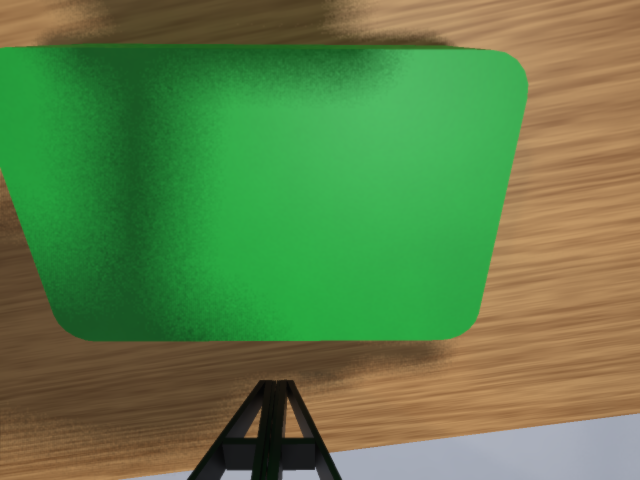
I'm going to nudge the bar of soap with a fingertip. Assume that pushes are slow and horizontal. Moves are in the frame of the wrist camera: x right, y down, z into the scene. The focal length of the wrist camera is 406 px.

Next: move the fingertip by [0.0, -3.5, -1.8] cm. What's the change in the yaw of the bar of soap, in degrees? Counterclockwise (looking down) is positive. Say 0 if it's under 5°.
0

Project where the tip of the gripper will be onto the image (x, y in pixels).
[267, 264]
